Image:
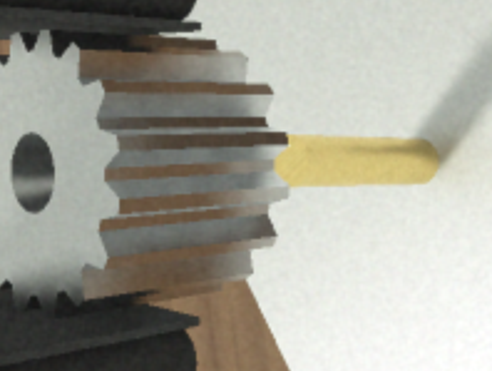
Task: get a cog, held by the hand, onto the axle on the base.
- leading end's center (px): (198, 164)
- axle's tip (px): (288, 160)
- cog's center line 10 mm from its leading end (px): (111, 168)
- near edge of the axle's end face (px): (308, 160)
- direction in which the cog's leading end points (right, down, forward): [0.74, 0.01, 0.67]
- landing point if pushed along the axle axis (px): (354, 164)
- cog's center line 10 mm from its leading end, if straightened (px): (112, 164)

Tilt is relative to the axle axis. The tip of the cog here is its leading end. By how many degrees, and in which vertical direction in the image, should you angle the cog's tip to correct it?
2° down

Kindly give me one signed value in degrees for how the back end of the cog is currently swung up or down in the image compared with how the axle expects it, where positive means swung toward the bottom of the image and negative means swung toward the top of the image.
+2°

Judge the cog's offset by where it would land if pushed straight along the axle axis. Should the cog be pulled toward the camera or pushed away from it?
pushed

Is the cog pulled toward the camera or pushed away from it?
pulled

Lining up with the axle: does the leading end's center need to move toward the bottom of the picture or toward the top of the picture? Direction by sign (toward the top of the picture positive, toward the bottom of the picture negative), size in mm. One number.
+0.4
